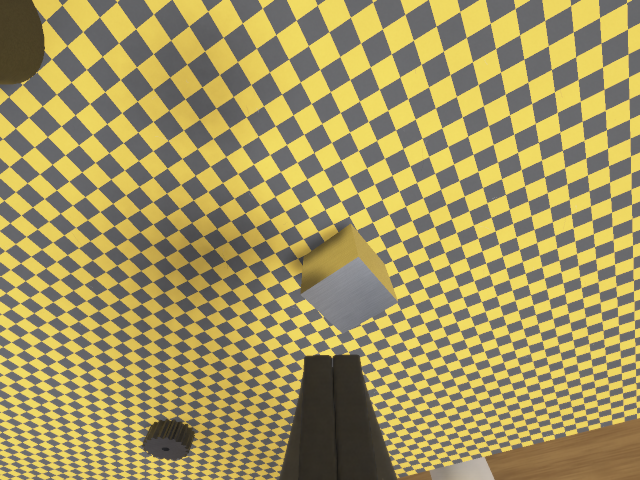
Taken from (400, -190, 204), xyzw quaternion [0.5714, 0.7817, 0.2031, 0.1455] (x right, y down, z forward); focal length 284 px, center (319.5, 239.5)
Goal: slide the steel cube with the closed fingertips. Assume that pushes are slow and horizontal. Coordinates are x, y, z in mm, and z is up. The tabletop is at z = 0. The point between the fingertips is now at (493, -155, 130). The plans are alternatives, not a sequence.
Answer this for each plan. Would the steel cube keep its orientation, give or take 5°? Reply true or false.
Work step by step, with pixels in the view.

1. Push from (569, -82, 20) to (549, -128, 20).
Center of mass: (346, 277)
Path: (376, 330) to (335, 301)
Looking along the push, its line passes 26 mm left of the center of mass.
Pushing on the left turns it clockwise.
Answer: false

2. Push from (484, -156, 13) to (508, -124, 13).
Center of mass: (346, 277)
Path: (329, 221) to (357, 259)
Looking along the push, its line passes 13 mm left of the center of mass.
Pushing on the left turns it clockwise.
Answer: false

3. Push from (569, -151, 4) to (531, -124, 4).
Center of mass: (346, 277)
Path: (303, 300) to (345, 274)
Looking along the push, its line passes 10 mm right of the center of mass.
Pushing on the right turns it counterclockwise.
Answer: false

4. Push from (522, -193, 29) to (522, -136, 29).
Center of mass: (346, 277)
Path: (264, 262) to (338, 280)
Looking along the push, its line passes 1 mm right of the center of mass.
The fingertip meets that side 34° from head-on, so it slides along it, and the force ends up right of the center of mass.
That turns it counterclockwise.
Answer: false

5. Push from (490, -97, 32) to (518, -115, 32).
Center of mass: (346, 277)
Path: (404, 262) to (365, 286)
Looking along the push, its line passes 11 mm left of the center of mass.
Pushing on the left turns it clockwise.
Answer: false

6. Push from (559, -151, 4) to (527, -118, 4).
Center of mass: (346, 277)
Path: (307, 291) to (353, 272)
Looking along the push, its line passes 13 mm right of the center of mass.
Pushing on the right turns it counterclockwise.
Answer: false
